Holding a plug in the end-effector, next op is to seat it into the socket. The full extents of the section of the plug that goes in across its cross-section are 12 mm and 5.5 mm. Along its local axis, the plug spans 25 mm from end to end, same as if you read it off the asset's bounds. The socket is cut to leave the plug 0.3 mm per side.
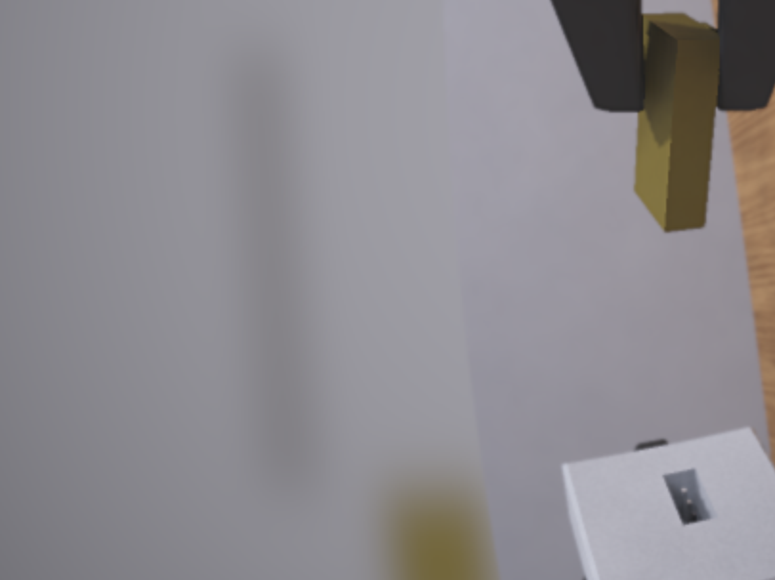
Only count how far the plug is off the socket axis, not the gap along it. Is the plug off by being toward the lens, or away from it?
Toward the lens, 3 mm.

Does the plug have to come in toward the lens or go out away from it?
out

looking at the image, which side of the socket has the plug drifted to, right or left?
left

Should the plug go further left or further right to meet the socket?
right

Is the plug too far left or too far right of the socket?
left

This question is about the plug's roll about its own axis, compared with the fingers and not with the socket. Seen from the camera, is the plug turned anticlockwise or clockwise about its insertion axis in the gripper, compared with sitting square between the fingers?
Anticlockwise

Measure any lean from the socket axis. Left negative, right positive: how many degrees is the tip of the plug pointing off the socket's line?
-4°

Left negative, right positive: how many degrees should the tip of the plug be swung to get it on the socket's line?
4°

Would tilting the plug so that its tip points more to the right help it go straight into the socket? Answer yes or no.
yes

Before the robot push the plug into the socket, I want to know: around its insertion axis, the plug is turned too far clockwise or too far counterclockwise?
Too far counterclockwise
